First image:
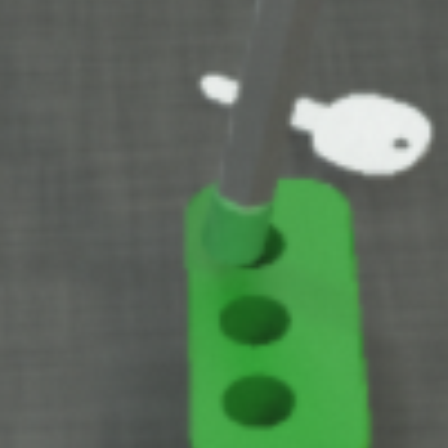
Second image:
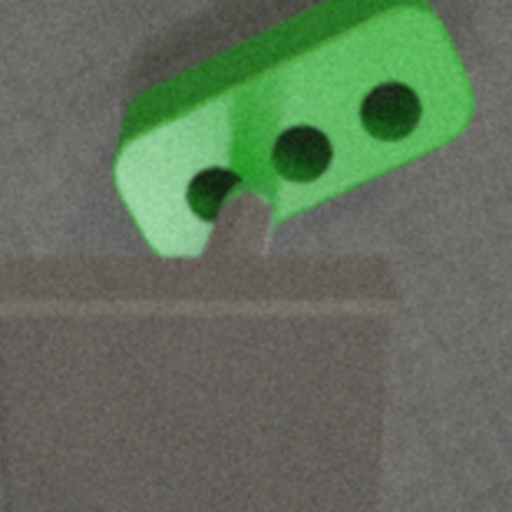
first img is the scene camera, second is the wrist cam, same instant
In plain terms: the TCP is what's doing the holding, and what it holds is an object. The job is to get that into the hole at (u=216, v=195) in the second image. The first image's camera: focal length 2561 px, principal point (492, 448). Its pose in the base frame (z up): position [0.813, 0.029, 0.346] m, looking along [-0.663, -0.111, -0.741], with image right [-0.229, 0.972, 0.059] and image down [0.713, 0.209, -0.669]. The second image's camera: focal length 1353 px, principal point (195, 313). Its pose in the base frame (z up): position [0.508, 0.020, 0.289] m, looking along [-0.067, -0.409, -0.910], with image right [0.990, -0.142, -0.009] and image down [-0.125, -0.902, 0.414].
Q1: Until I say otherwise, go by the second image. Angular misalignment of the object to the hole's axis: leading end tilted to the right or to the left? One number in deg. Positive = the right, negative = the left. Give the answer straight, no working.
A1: 5.0

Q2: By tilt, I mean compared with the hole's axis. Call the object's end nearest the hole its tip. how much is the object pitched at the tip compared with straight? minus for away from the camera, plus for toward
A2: -9.4°

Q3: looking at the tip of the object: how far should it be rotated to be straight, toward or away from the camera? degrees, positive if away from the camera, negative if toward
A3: -9.4°

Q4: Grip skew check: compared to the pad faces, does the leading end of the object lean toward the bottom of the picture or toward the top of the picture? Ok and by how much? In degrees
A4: 9.1° down
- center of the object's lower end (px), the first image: (231, 247)
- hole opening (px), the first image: (250, 244)
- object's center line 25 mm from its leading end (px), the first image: (256, 138)
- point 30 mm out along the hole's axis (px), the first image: (249, 113)
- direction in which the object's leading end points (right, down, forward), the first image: [-0.24, 0.67, 0.70]
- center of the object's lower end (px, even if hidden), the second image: (252, 205)
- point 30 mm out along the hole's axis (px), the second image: (216, 250)
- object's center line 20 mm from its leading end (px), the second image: (245, 225)
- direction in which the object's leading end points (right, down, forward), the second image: [0.11, -0.26, 0.96]
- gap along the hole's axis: 0.005 m
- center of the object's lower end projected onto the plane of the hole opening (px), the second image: (251, 196)
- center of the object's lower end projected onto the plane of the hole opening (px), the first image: (231, 268)
